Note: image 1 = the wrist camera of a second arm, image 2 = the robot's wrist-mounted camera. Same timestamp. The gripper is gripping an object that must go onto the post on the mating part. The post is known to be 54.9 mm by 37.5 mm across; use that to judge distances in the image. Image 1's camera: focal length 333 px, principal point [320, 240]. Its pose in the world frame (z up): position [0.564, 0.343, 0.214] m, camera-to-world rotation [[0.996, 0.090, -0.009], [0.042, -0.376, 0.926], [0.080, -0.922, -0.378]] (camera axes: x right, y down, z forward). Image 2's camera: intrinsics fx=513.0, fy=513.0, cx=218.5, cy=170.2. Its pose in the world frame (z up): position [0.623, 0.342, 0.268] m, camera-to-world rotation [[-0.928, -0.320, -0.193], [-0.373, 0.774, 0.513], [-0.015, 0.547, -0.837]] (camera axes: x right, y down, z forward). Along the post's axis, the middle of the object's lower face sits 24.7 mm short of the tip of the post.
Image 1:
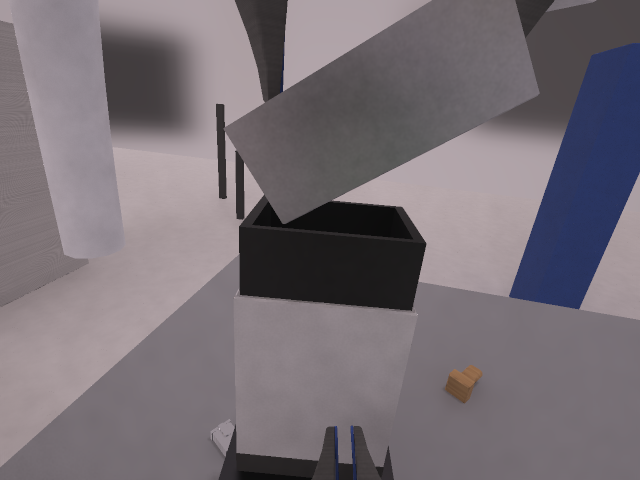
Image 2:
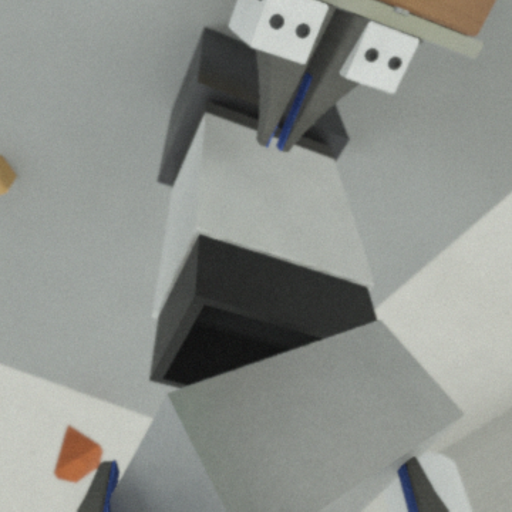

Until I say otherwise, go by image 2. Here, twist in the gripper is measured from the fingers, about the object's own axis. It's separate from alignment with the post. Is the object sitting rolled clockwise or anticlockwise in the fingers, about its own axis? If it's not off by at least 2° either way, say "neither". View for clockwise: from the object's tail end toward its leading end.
clockwise
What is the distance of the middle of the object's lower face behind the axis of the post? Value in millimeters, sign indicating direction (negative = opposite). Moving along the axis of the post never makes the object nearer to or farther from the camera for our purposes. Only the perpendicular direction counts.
-19.8
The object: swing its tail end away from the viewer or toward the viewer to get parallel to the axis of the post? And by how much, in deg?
14° toward
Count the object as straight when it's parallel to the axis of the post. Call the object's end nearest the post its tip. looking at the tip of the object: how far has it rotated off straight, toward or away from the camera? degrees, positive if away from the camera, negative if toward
-14°
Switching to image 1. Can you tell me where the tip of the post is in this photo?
[332, 215]
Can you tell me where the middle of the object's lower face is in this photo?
[386, 150]
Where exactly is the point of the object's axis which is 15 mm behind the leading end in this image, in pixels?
[362, 97]
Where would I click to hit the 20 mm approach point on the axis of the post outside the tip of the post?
[338, 155]
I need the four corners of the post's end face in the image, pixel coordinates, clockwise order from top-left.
[264, 194], [402, 206], [426, 243], [238, 226]
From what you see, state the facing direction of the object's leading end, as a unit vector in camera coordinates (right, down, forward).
[0.48, 0.81, 0.34]
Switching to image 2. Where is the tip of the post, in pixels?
[264, 366]
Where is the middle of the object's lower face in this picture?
[251, 408]
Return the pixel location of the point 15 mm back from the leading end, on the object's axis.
[292, 476]
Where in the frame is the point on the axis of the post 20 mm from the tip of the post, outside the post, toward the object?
[269, 437]
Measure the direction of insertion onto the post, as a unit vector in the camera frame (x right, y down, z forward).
[0.01, -0.55, 0.84]
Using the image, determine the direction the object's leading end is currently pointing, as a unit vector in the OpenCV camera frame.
[-0.51, -0.61, 0.61]
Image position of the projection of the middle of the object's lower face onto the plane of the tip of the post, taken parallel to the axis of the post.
[247, 317]
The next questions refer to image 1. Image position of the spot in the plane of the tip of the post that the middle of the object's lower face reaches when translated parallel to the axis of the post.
[373, 235]
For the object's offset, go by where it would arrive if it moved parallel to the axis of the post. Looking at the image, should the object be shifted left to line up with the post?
Yes
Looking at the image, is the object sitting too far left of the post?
No
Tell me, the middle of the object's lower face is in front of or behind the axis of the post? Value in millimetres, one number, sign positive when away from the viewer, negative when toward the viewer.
-15.0
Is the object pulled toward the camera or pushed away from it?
pulled
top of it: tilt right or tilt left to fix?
right
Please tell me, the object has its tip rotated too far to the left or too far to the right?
Too far to the right.
